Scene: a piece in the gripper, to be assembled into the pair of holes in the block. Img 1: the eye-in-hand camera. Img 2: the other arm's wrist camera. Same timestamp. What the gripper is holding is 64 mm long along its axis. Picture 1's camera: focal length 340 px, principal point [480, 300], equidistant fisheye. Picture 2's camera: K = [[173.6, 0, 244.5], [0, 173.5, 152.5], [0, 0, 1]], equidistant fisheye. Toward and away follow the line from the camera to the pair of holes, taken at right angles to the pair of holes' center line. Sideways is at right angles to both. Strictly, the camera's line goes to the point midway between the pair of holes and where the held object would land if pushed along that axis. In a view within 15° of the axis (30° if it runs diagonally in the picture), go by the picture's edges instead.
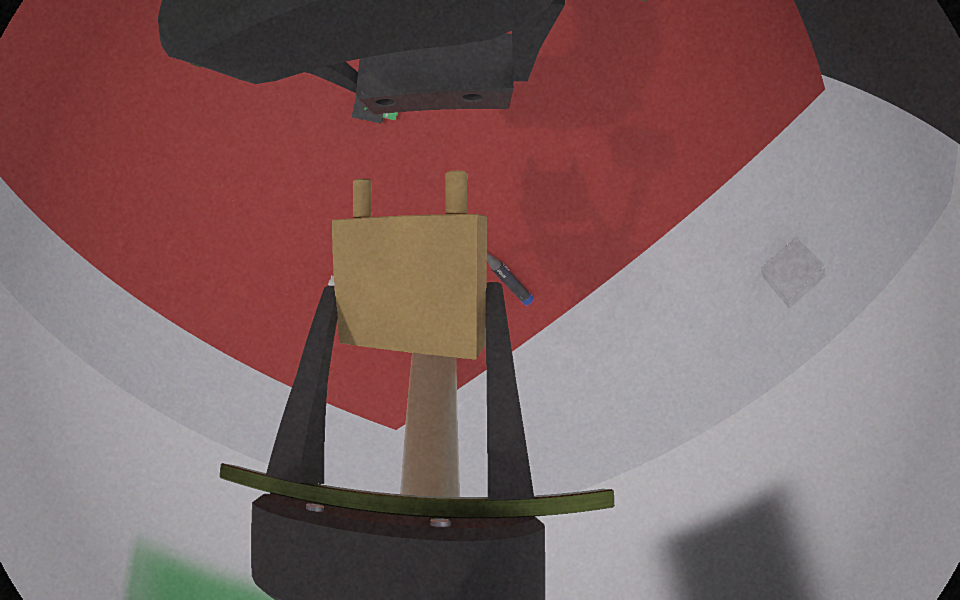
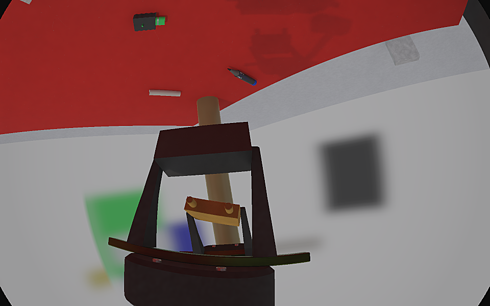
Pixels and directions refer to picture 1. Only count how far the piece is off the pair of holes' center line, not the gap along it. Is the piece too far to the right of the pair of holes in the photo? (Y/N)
N

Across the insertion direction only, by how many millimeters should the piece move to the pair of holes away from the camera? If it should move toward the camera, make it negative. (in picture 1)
+18.4 mm

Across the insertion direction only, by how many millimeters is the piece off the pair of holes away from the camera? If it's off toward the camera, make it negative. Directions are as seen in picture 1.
-18.4 mm
